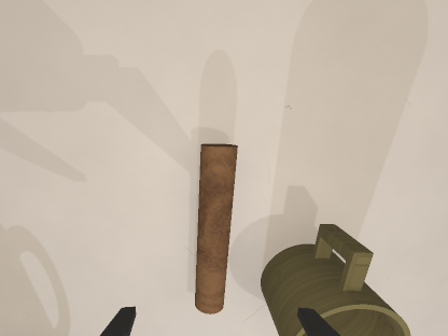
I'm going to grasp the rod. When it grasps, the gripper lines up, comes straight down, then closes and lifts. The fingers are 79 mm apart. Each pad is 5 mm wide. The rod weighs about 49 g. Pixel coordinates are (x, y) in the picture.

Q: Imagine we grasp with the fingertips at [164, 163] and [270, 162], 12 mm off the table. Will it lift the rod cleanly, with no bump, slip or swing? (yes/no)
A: yes
